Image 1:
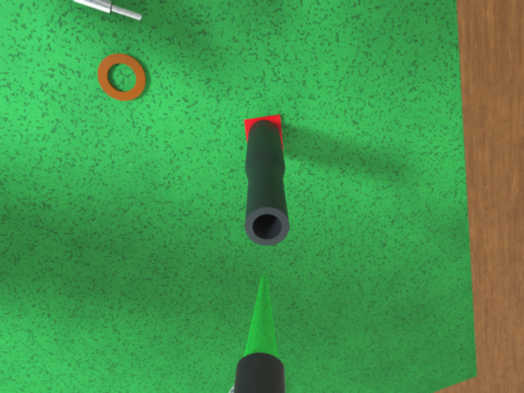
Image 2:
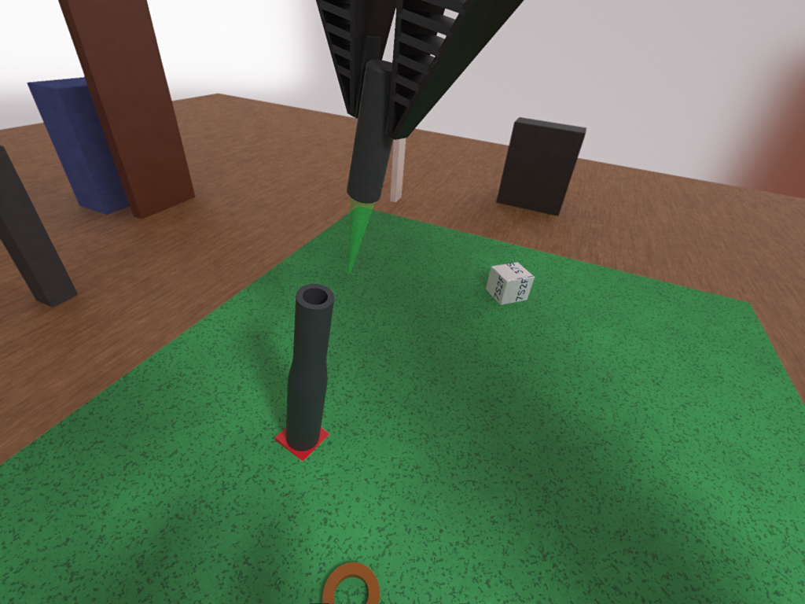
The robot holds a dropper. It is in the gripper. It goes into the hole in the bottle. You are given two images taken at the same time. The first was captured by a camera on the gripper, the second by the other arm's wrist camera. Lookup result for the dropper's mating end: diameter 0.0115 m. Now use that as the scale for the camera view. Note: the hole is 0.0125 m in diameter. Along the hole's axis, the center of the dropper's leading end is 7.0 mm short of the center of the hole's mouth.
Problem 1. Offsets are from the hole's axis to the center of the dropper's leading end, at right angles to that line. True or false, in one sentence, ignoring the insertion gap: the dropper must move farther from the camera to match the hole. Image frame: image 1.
False, it must not move farther from the camera.

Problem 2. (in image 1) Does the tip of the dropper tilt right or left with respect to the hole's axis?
Right

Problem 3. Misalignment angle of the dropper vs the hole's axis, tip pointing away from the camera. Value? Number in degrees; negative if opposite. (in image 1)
0
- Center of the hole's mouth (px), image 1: (267, 227)
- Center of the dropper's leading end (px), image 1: (264, 276)
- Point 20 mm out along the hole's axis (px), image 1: (268, 254)
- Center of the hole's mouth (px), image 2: (315, 296)
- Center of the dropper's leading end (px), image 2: (348, 272)
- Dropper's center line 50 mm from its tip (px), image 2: (365, 186)
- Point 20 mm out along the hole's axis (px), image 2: (318, 264)
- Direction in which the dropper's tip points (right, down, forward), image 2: [-0.23, 0.71, 0.67]
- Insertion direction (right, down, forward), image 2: [-0.21, 0.73, 0.65]
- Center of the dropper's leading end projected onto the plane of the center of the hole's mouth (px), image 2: (347, 282)
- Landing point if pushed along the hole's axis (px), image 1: (264, 266)

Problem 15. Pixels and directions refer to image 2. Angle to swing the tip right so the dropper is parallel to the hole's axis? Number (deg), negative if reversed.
+1

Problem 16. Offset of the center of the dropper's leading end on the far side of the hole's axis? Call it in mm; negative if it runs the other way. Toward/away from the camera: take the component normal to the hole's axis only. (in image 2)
+13.9

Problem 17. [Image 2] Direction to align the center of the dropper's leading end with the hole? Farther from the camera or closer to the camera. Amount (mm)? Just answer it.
Closer, 13.9 mm

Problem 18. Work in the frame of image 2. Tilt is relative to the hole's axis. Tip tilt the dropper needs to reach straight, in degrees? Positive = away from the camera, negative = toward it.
-2°
